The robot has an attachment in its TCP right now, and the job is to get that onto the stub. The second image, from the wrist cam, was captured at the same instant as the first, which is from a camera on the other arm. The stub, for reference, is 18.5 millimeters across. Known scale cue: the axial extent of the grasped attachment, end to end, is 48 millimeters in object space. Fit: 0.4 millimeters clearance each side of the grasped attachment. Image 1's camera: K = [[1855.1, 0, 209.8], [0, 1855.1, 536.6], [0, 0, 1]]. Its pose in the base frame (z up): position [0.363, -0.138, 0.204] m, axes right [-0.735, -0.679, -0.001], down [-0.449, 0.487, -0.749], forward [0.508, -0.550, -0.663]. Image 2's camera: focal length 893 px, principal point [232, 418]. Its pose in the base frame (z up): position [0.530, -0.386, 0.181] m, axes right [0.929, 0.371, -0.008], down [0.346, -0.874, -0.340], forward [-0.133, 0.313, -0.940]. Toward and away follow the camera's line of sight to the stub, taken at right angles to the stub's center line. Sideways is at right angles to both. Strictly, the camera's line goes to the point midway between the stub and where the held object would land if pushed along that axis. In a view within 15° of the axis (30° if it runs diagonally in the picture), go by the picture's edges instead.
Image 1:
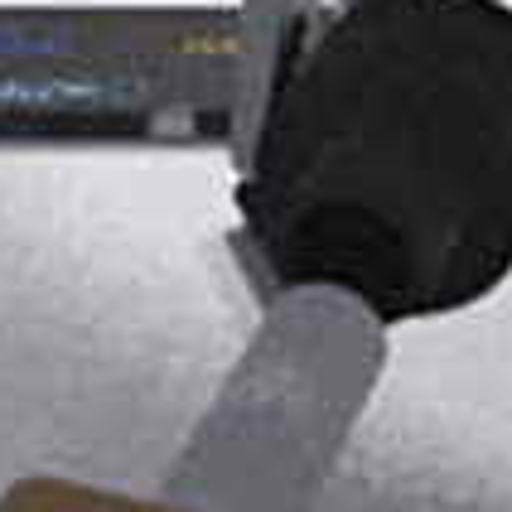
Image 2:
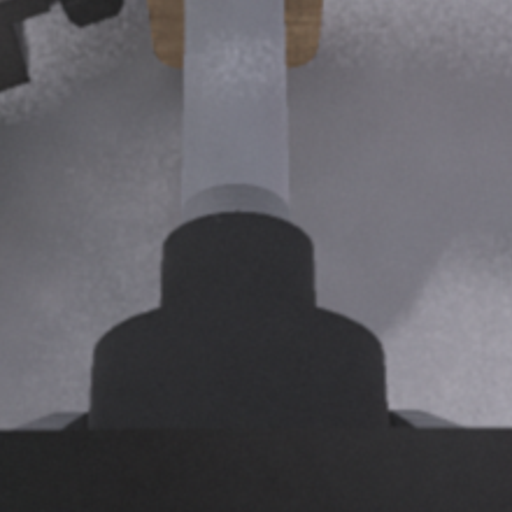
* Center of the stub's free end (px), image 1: [326, 339]
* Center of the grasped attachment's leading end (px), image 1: [349, 260]
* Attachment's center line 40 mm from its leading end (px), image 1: [425, 131]
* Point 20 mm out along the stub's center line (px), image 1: [368, 266]
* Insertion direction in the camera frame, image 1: [-0.36, 0.62, -0.70]
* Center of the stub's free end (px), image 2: [235, 215]
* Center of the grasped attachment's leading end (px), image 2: [237, 252]
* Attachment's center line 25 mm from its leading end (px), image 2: [238, 399]
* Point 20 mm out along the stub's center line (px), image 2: [235, 321]
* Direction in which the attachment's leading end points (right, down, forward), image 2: [0.00, -0.94, 0.34]
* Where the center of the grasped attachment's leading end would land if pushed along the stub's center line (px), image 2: [237, 193]
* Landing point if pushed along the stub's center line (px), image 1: [325, 301]
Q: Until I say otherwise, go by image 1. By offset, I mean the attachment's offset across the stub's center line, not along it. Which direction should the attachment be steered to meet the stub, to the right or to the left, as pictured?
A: It should be steered to the right.
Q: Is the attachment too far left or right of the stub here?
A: left
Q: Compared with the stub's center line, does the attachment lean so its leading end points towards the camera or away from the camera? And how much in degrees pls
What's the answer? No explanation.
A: 0°
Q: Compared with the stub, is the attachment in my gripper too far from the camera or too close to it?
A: It's too close to the camera.
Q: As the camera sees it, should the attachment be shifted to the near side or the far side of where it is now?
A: the far side
